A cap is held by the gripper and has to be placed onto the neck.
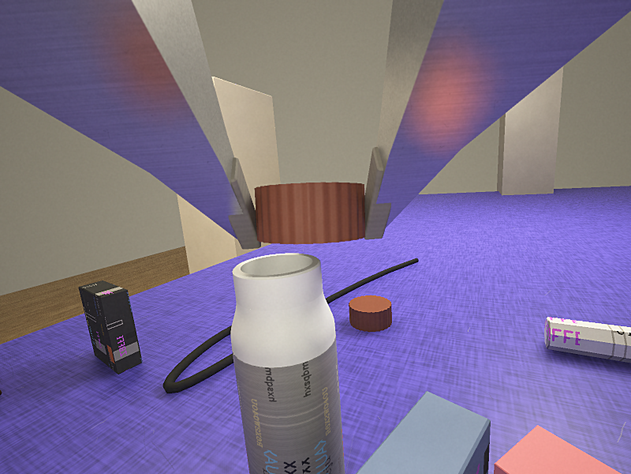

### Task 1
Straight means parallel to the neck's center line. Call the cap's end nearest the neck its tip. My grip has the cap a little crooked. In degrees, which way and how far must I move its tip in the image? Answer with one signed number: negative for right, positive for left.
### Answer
-3°
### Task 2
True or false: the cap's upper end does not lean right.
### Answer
false
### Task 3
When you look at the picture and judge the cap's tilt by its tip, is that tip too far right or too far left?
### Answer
The tip is too far left.
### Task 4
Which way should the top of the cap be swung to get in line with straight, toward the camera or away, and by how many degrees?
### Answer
Toward the camera, 5°
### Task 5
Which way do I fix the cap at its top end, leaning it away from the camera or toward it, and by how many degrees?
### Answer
Toward the camera, 5°
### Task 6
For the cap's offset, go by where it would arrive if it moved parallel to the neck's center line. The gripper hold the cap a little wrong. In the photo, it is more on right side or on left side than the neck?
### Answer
Right side
